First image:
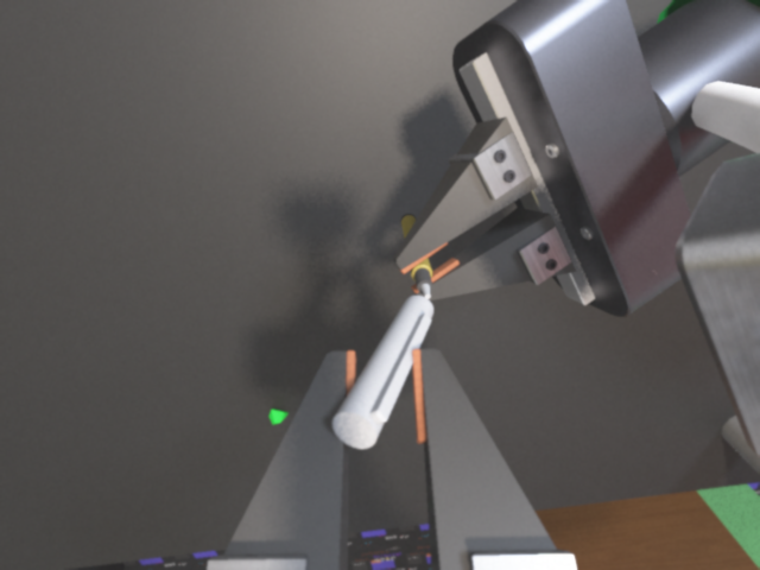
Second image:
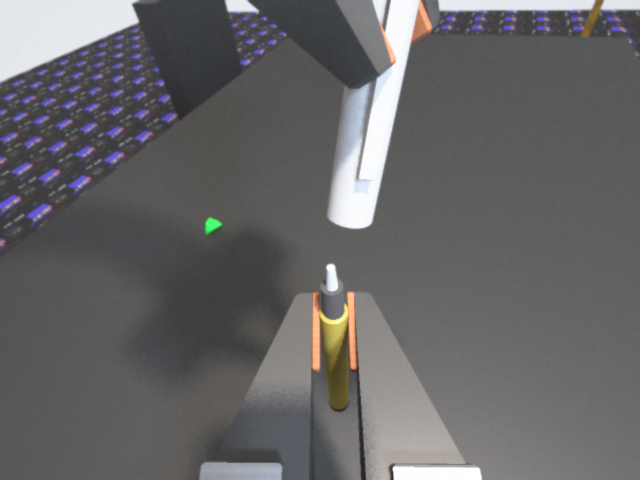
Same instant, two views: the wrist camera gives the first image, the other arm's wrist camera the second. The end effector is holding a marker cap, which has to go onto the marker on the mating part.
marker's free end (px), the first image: [427, 296]
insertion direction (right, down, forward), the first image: [0.00, -0.44, 0.90]
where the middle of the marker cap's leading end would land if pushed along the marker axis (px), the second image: [349, 258]
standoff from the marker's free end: 13 mm
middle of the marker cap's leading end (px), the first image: [418, 308]
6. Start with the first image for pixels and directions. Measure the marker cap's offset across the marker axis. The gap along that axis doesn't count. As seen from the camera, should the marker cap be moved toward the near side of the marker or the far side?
far
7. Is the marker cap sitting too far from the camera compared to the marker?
No
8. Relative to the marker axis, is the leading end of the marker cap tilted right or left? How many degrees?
right, 19°
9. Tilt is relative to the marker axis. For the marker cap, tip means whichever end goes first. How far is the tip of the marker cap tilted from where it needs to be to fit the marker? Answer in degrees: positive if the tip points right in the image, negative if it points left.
+19°
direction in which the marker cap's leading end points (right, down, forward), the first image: [0.34, -0.43, 0.84]
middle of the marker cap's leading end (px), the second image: [349, 218]
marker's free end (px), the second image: [330, 267]
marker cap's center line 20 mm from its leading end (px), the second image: [366, 120]
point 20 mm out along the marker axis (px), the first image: [435, 326]
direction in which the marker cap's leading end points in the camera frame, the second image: [-0.11, 0.86, 0.50]
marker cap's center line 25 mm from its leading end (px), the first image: [395, 352]
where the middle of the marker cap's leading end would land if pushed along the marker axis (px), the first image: [415, 290]
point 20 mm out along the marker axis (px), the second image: [326, 202]
